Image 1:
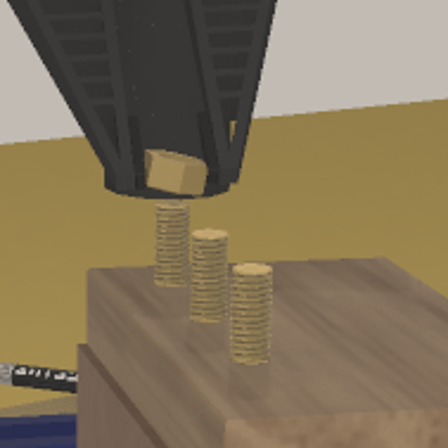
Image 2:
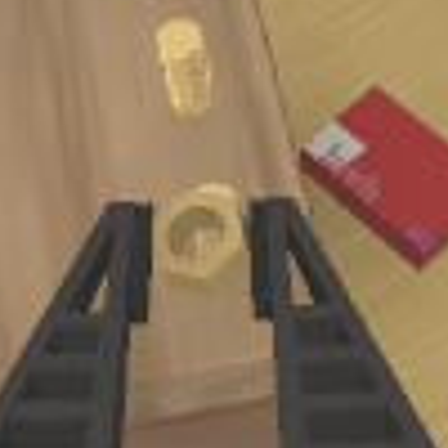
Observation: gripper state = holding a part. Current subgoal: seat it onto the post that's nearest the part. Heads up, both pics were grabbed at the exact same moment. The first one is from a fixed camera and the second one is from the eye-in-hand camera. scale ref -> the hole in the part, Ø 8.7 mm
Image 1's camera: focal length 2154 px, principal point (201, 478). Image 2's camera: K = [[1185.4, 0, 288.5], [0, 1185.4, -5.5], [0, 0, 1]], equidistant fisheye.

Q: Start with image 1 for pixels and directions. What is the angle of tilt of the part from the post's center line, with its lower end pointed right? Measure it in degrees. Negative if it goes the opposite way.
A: -11
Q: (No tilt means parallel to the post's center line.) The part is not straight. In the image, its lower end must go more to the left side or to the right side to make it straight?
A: right
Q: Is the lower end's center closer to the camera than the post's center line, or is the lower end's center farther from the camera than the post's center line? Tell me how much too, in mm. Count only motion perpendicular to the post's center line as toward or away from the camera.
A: Farther, 9 mm
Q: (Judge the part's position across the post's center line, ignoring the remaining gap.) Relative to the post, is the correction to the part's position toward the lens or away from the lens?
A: Toward the lens
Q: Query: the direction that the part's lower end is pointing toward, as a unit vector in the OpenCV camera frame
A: [-0.21, 0.94, 0.28]
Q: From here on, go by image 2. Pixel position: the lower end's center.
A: (210, 253)
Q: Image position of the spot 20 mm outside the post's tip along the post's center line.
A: (196, 131)
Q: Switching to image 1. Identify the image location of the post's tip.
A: (172, 202)
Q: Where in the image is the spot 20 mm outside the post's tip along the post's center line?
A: (174, 110)
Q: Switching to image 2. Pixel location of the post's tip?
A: (212, 203)
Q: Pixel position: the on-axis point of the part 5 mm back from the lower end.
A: (199, 238)
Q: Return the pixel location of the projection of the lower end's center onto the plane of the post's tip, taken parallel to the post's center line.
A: (211, 258)
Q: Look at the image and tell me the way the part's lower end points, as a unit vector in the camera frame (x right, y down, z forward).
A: [0.24, 0.60, 0.76]
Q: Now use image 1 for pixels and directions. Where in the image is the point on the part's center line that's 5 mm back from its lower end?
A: (175, 165)
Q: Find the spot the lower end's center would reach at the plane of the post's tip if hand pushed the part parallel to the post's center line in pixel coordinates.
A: (170, 194)
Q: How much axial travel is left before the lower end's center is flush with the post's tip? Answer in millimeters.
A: 2 mm
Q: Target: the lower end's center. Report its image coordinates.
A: (170, 187)
